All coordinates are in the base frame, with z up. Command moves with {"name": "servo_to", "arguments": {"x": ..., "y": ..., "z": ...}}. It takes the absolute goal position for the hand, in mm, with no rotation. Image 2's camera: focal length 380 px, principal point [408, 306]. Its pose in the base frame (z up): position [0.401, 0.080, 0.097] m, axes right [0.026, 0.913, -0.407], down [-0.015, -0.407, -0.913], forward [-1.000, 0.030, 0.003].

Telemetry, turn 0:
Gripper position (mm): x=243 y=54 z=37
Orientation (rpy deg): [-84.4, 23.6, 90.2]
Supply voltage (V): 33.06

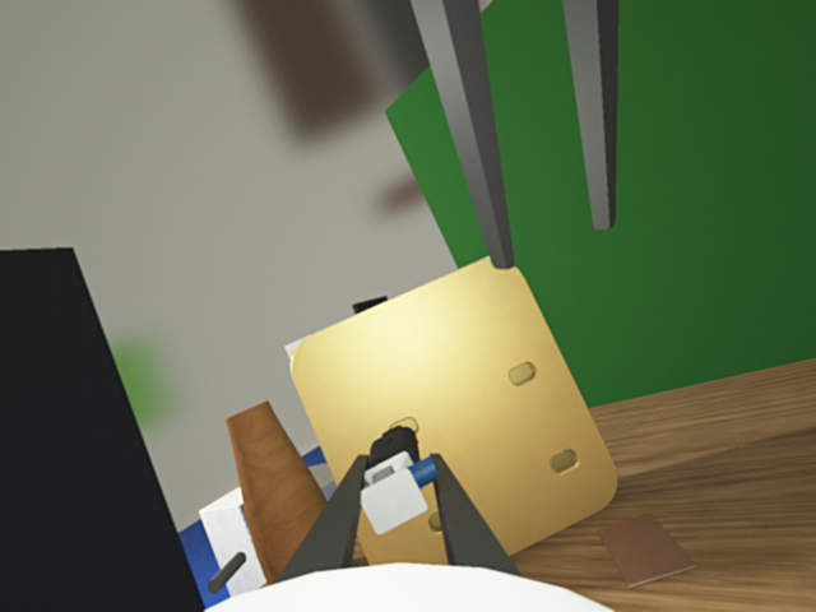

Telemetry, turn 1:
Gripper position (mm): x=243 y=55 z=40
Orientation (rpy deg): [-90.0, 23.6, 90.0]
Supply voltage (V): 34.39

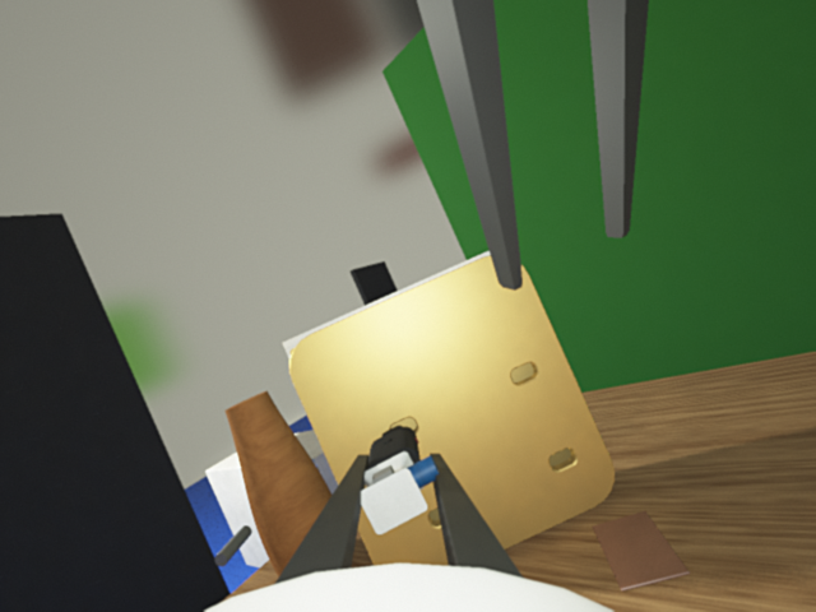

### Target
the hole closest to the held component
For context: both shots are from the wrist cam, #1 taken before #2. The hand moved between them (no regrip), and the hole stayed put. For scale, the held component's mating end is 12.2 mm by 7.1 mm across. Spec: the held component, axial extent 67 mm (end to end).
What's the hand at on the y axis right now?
55 mm
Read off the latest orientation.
[-90.0, 23.6, 90.0]
